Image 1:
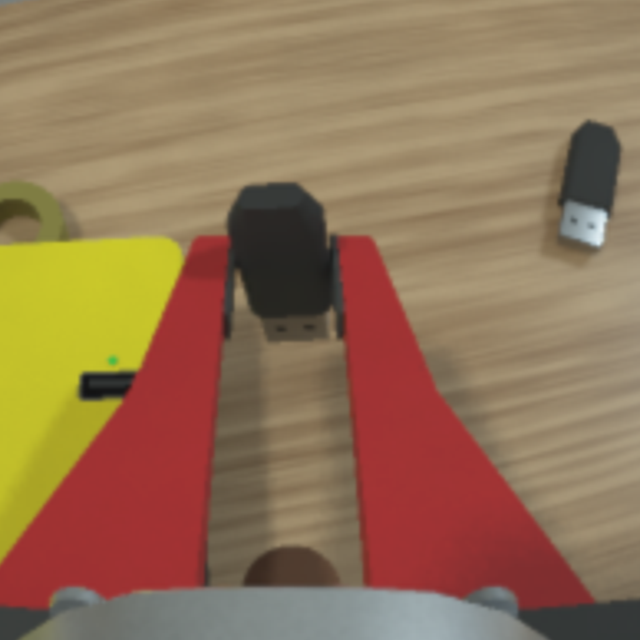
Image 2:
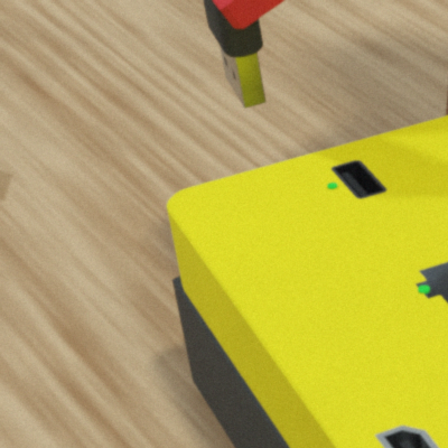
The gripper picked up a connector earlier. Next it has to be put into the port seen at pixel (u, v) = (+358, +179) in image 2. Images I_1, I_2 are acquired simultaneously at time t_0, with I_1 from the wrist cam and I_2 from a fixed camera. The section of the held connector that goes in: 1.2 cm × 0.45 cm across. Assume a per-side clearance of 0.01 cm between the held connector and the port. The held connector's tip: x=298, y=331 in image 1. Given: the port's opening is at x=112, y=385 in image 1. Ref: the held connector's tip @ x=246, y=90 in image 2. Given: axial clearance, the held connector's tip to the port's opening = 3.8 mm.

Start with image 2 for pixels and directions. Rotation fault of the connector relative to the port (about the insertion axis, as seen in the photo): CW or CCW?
CW
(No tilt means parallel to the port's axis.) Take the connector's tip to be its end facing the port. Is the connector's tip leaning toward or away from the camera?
It's leaning away from the camera.
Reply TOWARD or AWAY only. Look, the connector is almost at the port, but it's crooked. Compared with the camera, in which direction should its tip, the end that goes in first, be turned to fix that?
TOWARD
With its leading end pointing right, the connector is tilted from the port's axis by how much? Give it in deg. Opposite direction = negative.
1
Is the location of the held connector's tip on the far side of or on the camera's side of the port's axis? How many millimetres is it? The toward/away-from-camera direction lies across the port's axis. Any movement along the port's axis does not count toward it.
32 mm to the far side
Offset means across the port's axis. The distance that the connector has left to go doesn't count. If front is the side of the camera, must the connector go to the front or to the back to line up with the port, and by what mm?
To the front, 32 mm.
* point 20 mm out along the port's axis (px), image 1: x=91, y=341
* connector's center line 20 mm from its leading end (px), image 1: x=286, y=276
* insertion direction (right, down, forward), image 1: [0.01, 0.52, 0.85]
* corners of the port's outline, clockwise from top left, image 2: x=333, y=168, x=357, y=161, x=384, y=190, x=360, y=197
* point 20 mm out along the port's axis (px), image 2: x=347, y=79
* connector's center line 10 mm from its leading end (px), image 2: x=237, y=46
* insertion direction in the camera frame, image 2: [0.02, 0.78, 0.63]
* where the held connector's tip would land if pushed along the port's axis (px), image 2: x=248, y=108
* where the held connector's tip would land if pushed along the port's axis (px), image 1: x=298, y=340
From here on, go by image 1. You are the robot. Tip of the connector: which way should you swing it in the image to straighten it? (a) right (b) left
b
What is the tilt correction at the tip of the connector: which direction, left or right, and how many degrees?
Left, 5°
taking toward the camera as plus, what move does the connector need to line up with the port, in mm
+1 mm
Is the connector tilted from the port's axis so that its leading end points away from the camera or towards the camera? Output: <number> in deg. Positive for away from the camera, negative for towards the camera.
-4
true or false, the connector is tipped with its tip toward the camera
true
